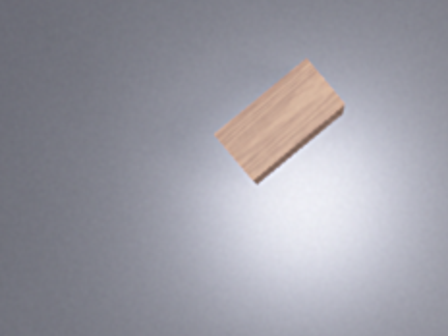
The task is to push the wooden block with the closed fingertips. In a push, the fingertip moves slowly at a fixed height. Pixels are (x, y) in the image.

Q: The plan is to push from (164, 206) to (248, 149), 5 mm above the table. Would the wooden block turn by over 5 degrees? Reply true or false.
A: false
